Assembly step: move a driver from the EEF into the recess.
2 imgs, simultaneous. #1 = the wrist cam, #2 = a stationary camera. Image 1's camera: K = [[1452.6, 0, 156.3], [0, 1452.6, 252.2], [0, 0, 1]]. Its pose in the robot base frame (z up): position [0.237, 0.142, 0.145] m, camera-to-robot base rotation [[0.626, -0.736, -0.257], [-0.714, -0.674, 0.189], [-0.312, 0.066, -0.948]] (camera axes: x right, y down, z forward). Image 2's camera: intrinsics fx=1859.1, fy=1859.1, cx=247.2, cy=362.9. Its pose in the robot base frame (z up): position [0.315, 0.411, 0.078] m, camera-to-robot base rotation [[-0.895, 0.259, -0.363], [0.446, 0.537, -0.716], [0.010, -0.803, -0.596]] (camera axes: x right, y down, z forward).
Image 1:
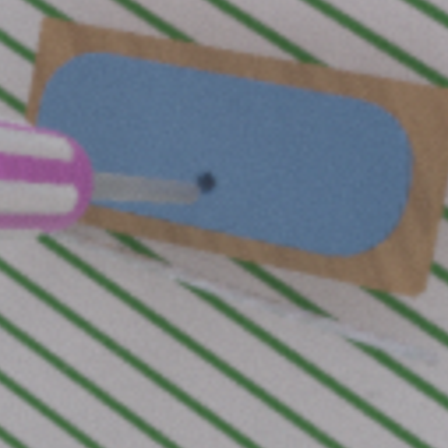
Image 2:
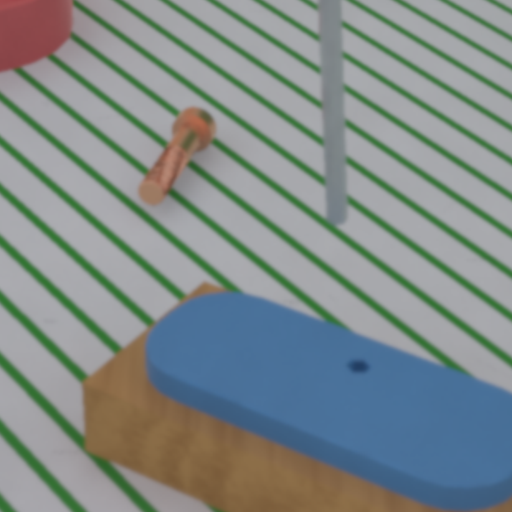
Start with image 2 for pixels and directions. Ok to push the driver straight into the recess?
No. Swing the driver's tail end 4 deg right, pivoting on its tip. Twist it 11 deg clockwise, as seen from its tail end. Shift the driver 0.0048 m right and 0.0027 m to the near side. Then slide it straight in.
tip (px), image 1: (191, 193)
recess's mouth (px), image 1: (205, 183)
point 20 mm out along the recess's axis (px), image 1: (172, 185)
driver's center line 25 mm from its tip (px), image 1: (150, 190)
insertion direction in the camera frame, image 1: [0.31, -0.07, 0.95]
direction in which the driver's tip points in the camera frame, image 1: [0.26, -0.02, 0.97]
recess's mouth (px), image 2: (359, 365)
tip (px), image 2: (337, 220)
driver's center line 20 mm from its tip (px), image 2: (333, 113)
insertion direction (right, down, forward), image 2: [-0.01, 0.80, 0.60]
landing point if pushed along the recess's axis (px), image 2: (331, 354)
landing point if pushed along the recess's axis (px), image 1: (234, 189)
